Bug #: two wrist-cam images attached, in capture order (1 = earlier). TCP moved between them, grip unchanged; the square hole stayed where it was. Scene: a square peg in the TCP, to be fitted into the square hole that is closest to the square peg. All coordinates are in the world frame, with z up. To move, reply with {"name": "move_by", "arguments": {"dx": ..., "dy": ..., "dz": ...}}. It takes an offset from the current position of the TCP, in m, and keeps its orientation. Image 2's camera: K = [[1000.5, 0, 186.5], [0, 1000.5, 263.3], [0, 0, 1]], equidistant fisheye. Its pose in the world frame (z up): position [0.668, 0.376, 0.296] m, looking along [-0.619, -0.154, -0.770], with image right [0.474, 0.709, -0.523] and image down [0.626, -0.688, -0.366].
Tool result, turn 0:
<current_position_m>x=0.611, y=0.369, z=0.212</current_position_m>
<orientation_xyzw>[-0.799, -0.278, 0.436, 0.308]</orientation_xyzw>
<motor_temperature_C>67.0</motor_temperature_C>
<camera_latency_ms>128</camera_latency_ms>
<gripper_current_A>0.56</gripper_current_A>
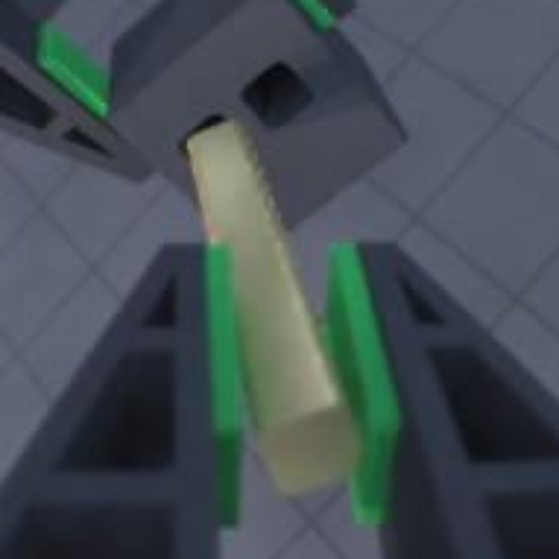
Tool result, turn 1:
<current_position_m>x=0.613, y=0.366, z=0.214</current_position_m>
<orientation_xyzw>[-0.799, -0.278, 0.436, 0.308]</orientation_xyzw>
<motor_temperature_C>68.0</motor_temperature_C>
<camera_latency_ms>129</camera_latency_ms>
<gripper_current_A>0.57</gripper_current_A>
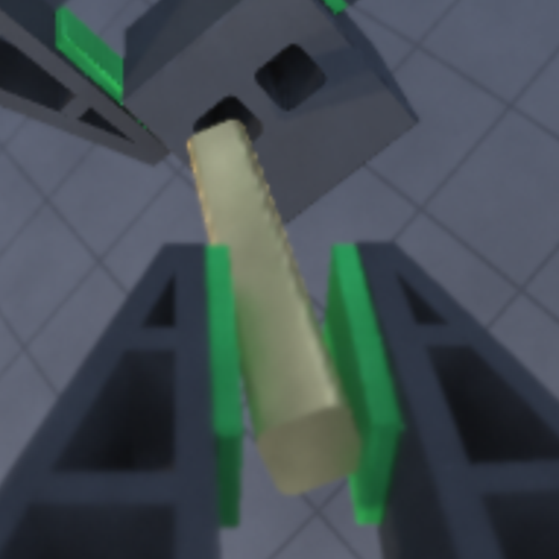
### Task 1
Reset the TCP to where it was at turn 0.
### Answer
{"name": "move_by", "arguments": {"dx": -0.002, "dy": 0.003, "dz": -0.002}}

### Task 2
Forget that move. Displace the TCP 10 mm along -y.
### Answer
{"name": "move_by", "arguments": {"dx": 0.000, "dy": -0.010, "dz": 0.000}}
